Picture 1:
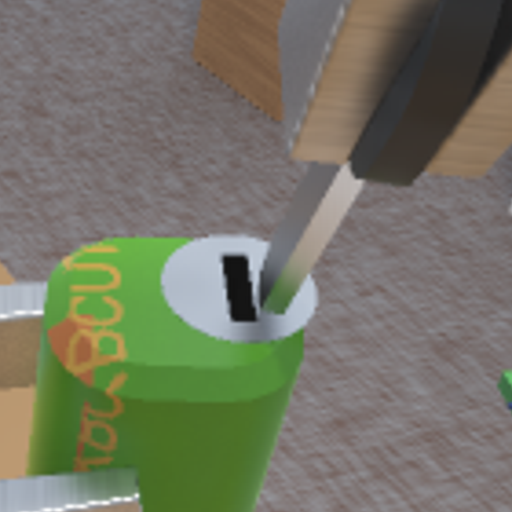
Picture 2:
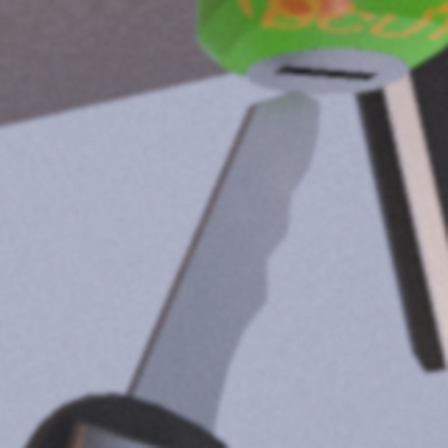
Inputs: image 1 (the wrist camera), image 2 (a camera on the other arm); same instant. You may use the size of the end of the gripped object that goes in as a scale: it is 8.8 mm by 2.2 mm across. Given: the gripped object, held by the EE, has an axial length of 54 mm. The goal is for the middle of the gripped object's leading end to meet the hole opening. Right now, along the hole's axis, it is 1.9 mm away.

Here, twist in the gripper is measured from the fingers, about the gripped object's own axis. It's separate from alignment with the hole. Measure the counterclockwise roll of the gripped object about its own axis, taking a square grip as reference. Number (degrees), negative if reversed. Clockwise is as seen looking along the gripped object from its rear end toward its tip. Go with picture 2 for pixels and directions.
-8
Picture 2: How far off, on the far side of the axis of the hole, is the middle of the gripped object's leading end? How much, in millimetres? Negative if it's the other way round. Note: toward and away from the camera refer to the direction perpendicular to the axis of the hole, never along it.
1.9
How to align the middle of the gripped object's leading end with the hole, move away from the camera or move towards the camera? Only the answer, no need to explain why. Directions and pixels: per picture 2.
towards
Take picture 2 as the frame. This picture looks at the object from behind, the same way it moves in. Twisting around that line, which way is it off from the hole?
Clockwise.
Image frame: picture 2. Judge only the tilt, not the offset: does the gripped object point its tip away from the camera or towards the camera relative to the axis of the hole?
away
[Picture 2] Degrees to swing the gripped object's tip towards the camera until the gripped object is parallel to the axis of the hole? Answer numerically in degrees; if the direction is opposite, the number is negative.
8
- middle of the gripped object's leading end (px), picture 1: [270, 283]
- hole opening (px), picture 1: [238, 287]
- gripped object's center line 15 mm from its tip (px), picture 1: [312, 208]
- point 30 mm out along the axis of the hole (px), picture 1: [309, 9]
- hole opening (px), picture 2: [326, 72]
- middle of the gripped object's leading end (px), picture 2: [303, 97]
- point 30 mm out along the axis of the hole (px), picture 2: [327, 397]
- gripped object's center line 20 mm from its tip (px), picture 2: [224, 286]
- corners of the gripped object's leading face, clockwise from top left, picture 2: [286, 93], [298, 89], [320, 102], [309, 106]
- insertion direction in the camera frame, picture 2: [0.05, -0.98, 0.19]
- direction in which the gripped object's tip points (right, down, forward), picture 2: [0.42, -0.88, 0.21]
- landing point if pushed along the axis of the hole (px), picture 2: [303, 79]
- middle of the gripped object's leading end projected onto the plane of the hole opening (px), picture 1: [266, 297]
